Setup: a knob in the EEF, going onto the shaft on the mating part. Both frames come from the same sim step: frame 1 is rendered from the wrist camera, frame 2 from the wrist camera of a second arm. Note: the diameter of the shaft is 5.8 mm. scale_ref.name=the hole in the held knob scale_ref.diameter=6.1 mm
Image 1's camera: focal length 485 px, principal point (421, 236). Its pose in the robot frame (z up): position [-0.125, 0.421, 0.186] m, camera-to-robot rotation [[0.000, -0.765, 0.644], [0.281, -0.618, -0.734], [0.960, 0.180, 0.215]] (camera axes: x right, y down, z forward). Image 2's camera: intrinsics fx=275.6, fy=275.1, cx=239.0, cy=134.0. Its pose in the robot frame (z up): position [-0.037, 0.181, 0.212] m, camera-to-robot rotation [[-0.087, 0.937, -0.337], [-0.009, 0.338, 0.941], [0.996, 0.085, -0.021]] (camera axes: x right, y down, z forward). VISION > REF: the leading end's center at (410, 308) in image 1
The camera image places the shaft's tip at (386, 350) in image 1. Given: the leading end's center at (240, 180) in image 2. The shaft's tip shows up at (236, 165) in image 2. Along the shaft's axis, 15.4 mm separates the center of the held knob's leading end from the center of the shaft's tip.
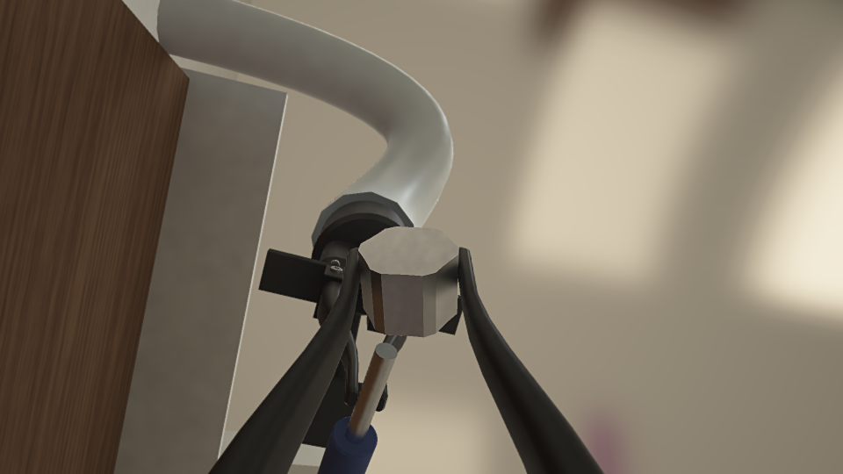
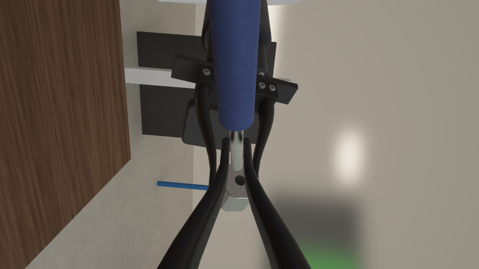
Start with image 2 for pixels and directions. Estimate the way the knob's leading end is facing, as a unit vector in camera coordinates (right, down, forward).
[0.31, -0.61, -0.73]
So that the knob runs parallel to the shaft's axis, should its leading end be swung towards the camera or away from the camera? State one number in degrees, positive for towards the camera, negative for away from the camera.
1
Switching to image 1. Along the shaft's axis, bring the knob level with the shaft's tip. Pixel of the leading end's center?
(392, 354)
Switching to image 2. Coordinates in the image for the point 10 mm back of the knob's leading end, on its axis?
(234, 189)
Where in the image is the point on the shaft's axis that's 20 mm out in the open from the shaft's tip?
(237, 185)
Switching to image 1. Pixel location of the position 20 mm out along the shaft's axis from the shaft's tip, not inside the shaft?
(409, 289)
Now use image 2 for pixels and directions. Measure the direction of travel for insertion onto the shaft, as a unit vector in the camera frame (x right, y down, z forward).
[0.00, -0.63, -0.78]
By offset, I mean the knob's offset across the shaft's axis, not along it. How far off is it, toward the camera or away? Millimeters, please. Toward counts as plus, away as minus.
-0.7 mm
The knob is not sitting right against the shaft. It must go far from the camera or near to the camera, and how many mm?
Near to the camera, by 0.7 mm.
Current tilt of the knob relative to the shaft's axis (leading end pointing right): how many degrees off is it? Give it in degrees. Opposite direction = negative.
18
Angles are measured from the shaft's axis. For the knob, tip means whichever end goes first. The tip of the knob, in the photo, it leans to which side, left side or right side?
right
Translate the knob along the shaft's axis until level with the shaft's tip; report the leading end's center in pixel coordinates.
(240, 164)
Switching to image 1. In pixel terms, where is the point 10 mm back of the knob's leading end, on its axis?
(409, 272)
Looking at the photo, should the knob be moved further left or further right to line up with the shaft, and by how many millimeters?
Further left, 1.8 mm
